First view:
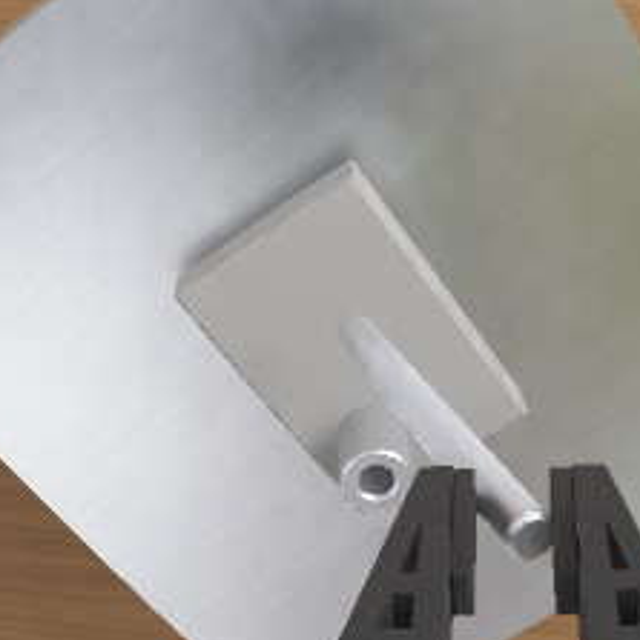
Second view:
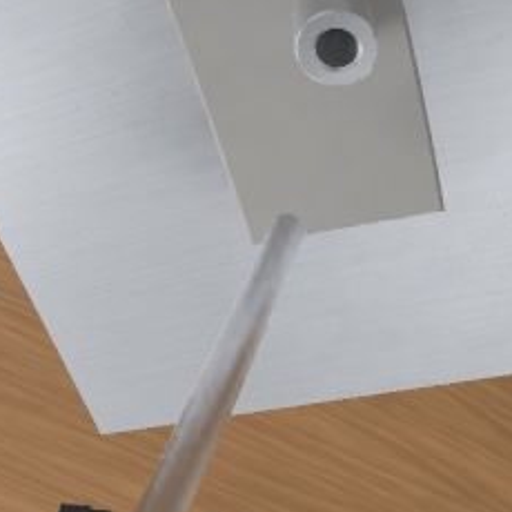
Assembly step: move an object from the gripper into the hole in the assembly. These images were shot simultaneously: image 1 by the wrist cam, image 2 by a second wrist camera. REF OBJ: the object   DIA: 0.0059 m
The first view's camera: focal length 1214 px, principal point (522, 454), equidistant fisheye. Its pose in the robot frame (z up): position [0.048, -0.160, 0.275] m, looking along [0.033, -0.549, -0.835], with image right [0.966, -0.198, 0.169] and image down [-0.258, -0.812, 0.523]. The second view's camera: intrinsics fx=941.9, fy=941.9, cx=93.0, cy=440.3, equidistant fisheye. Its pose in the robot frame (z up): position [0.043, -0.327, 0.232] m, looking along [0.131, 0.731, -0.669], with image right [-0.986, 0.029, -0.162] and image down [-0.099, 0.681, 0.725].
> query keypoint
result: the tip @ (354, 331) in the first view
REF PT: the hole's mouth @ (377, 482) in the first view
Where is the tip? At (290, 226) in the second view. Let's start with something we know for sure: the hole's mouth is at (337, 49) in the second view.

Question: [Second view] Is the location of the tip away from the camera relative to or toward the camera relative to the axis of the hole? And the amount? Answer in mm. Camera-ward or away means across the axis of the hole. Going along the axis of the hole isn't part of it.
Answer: away, 29 mm

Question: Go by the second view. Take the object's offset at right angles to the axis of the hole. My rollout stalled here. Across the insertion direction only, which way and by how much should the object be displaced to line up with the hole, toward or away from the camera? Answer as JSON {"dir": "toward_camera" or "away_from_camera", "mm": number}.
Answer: {"dir": "toward_camera", "mm": 29}

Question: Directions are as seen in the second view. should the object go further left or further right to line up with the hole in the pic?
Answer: further right

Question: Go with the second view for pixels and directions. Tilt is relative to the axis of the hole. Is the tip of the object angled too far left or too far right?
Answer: Too far right

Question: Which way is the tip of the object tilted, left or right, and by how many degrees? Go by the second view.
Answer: Right, 14 degrees

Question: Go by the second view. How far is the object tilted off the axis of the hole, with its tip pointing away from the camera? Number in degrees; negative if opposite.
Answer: -1

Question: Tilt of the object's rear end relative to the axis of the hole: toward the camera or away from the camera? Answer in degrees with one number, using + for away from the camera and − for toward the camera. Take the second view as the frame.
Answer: 1

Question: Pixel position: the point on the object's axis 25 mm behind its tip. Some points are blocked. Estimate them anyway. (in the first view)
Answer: (402, 387)

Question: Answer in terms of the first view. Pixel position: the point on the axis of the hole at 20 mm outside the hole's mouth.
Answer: (385, 551)

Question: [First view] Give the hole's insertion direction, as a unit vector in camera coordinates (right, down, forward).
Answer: [-0.17, -0.52, 0.84]

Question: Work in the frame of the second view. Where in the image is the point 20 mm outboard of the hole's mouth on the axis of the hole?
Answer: (345, 108)

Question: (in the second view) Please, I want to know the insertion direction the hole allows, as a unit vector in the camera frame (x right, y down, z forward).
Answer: [0.16, -0.73, 0.67]

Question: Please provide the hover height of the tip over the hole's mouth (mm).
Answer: 3 mm

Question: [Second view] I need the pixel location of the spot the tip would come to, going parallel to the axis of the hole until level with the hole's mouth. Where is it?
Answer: (290, 215)

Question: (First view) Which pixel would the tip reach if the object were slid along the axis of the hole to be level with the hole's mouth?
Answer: (353, 322)

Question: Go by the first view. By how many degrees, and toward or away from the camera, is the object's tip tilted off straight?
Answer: 6 degrees, away from the camera.
